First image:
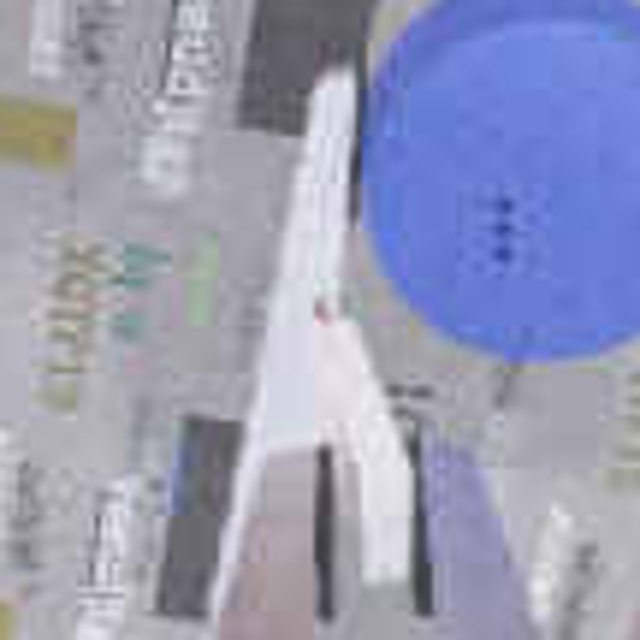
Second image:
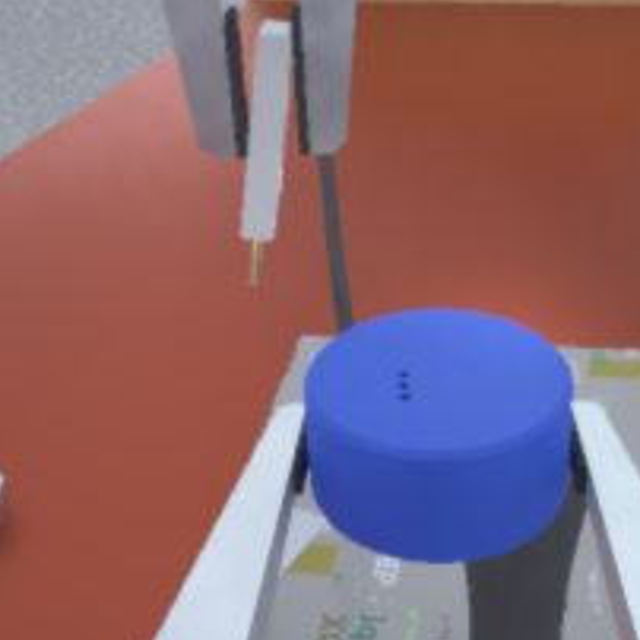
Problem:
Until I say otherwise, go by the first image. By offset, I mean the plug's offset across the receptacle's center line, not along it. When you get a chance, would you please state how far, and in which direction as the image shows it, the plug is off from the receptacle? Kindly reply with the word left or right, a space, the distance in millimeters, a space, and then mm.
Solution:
left 17.5 mm
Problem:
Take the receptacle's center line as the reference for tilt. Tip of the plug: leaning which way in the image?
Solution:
Left
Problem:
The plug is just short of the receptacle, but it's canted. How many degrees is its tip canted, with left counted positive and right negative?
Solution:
+9.6°
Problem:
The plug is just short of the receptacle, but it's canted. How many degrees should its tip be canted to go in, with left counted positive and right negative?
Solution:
-9.6°
